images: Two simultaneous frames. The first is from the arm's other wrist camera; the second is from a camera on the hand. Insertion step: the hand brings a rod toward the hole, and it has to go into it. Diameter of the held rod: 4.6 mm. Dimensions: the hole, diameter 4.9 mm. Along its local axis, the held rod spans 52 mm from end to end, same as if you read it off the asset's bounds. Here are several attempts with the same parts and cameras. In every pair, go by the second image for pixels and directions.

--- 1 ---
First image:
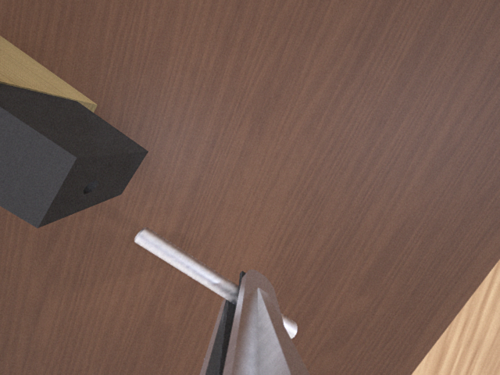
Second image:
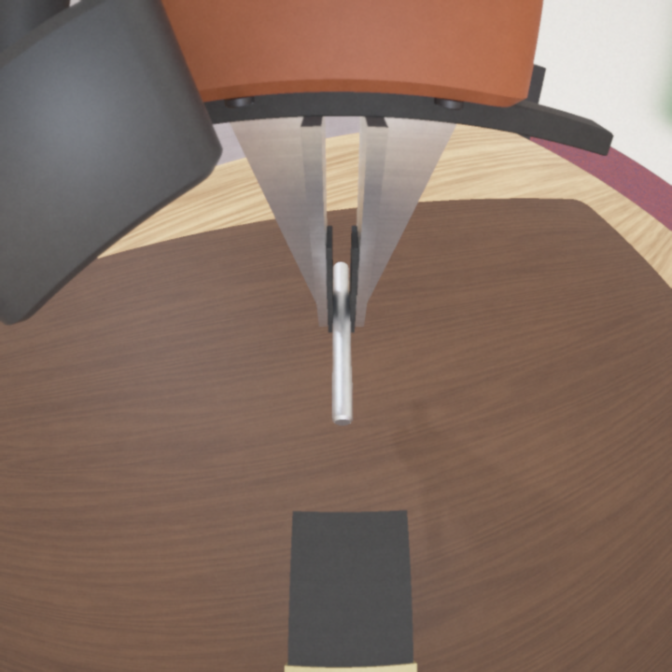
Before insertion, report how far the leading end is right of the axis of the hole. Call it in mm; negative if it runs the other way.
-2.0
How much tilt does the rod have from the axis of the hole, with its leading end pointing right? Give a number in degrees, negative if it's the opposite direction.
0
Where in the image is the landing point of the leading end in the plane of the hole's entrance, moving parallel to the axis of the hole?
(343, 514)
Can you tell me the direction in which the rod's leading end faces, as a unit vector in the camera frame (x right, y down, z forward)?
[0.00, 0.76, -0.65]

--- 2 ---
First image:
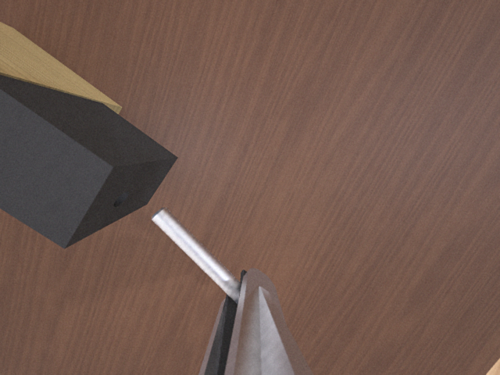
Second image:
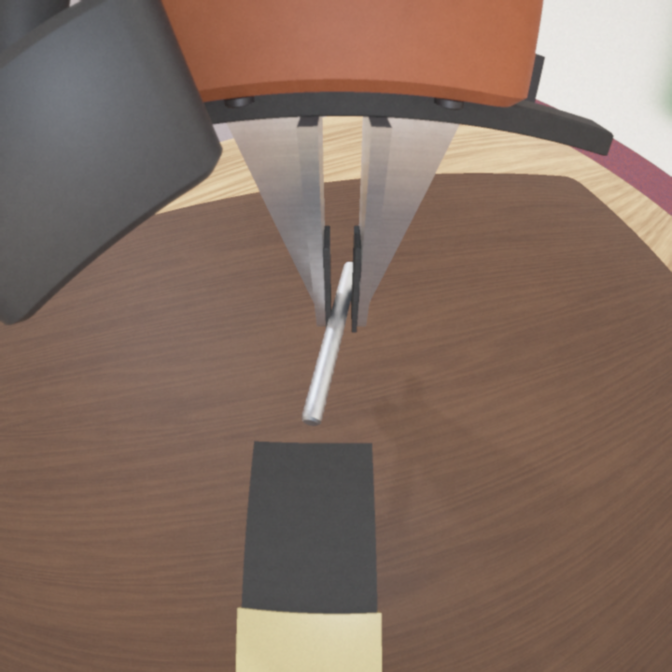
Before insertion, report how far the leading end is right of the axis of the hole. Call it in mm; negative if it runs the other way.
-2.3
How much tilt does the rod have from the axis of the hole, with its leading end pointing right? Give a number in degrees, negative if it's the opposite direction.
-11
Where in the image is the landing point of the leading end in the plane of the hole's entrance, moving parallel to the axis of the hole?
(309, 461)
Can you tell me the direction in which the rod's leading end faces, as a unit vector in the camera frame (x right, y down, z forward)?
[-0.20, 0.77, -0.60]

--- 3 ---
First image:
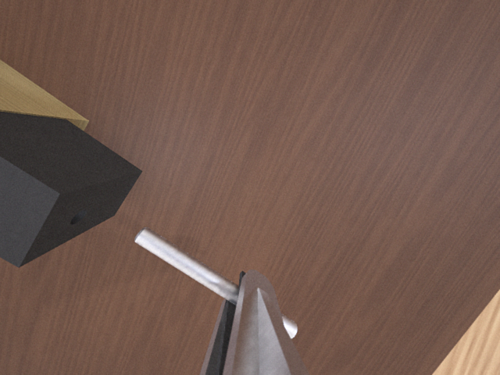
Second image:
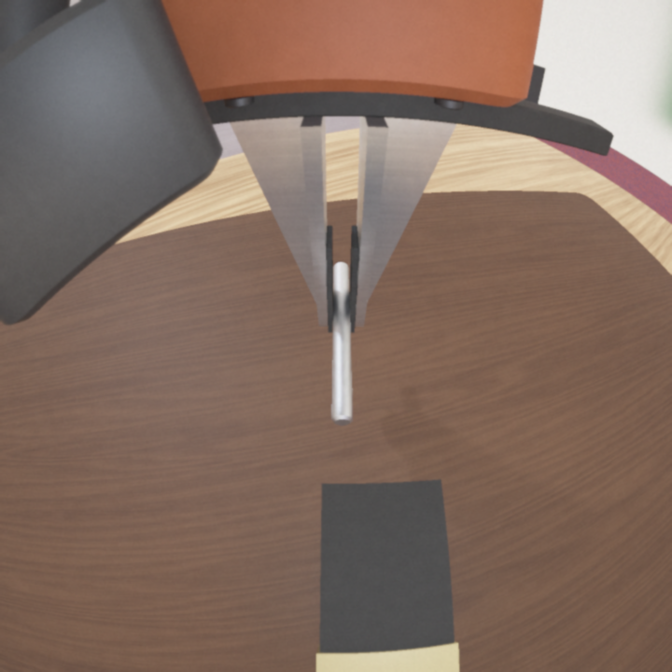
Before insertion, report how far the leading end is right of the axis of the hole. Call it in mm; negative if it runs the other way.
-7.6
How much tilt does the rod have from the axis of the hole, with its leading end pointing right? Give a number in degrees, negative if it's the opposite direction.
0
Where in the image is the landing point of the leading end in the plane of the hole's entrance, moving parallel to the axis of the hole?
(342, 494)
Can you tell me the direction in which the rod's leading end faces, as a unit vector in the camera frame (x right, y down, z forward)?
[0.00, 0.76, -0.65]

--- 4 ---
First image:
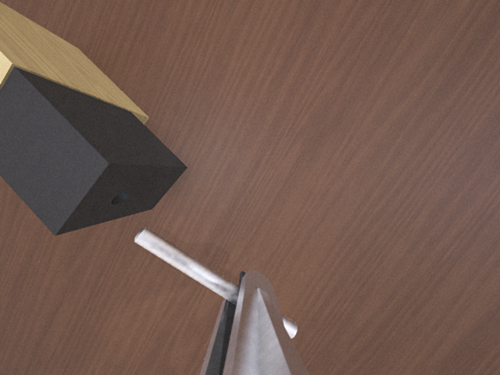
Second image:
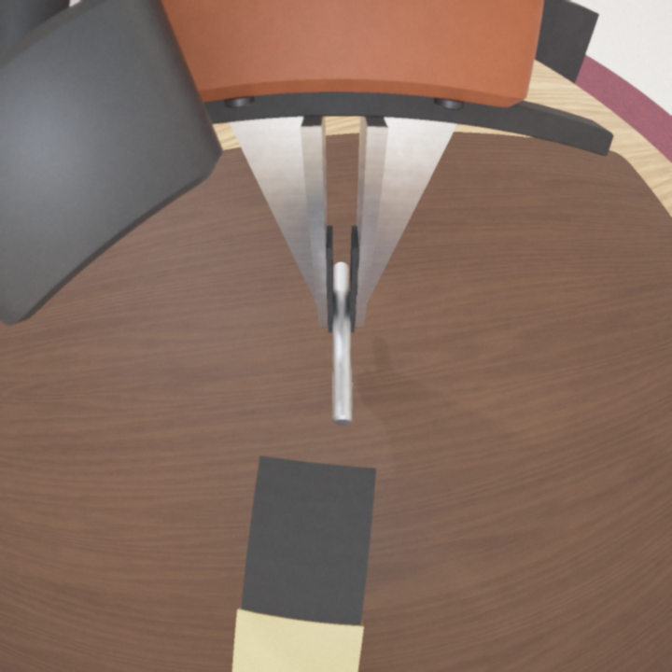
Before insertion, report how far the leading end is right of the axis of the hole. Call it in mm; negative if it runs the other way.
2.7
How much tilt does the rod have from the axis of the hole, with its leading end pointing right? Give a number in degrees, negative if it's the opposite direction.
5
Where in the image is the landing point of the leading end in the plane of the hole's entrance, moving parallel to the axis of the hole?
(337, 469)
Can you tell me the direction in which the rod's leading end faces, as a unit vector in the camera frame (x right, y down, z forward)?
[0.00, 0.76, -0.65]

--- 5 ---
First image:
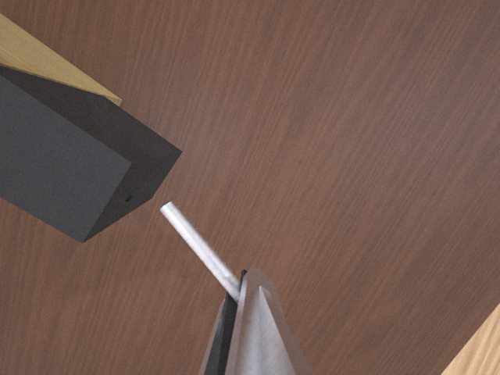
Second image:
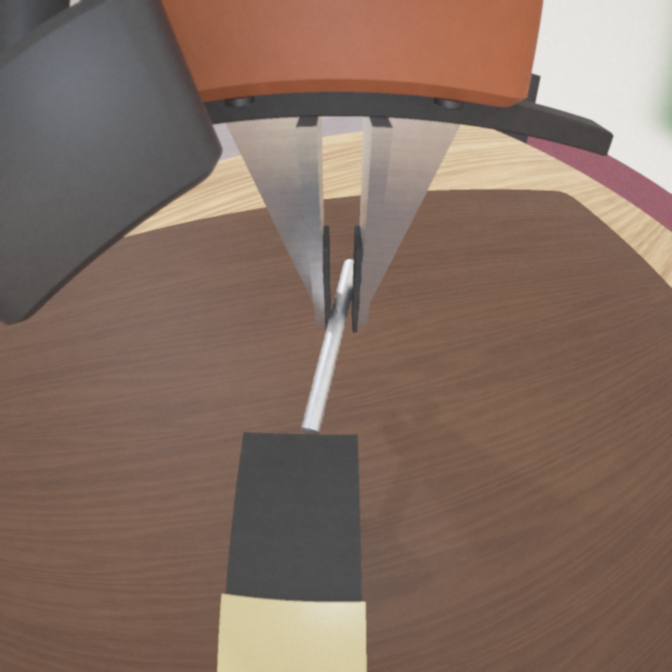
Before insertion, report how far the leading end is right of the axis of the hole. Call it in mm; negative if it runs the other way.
0.0
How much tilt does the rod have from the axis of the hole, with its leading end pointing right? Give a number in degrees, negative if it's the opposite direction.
-11
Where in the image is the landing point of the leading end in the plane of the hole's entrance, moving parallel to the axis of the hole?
(308, 463)
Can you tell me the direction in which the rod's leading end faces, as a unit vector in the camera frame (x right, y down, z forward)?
[-0.21, 0.85, -0.48]
